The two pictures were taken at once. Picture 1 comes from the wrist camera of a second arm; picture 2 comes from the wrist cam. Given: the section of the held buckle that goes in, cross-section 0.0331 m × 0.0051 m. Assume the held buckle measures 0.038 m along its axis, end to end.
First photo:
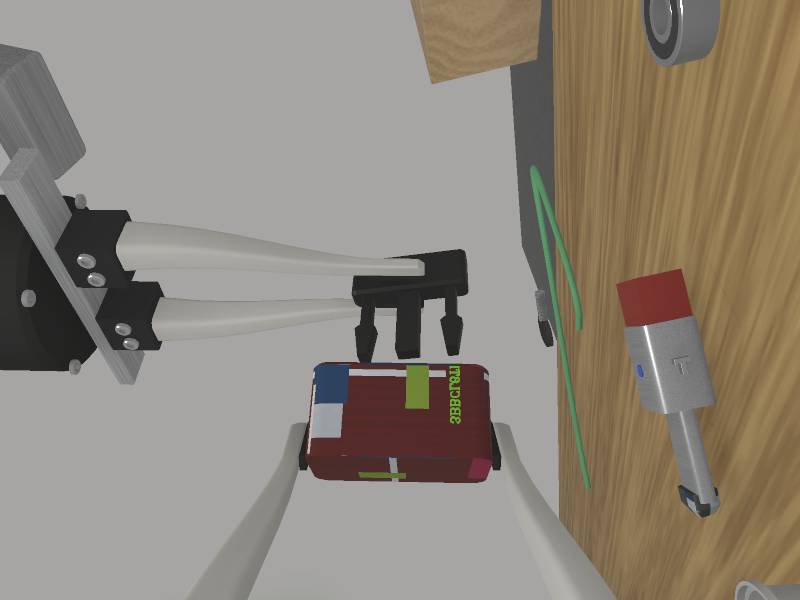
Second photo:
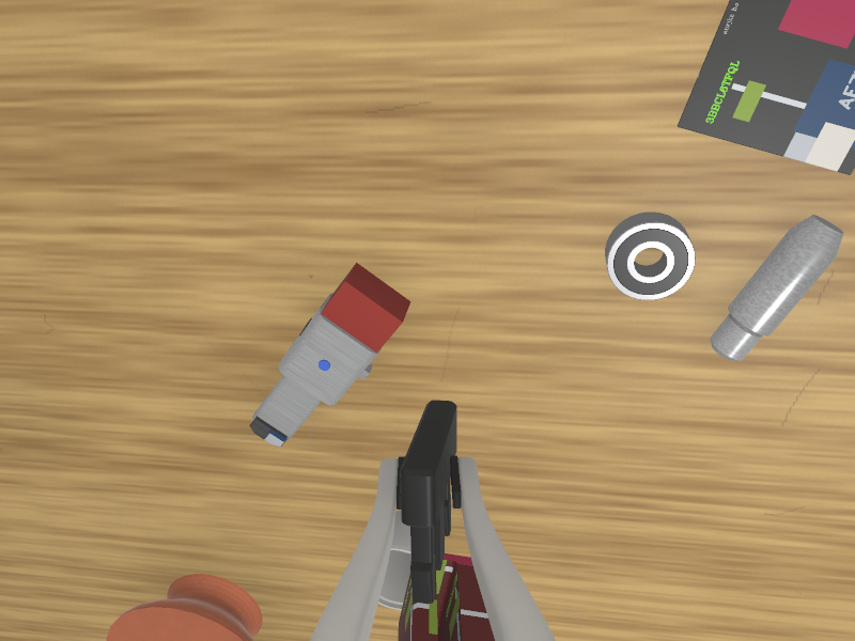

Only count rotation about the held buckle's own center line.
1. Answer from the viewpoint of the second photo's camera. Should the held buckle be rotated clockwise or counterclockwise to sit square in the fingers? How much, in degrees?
11 degrees counterclockwise
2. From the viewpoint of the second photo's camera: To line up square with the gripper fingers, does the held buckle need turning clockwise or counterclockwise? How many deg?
11 degrees counterclockwise
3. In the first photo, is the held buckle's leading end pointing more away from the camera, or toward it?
toward
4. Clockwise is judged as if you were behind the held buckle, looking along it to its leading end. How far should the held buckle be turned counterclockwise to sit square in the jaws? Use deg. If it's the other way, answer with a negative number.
11
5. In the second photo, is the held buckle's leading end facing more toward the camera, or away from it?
away
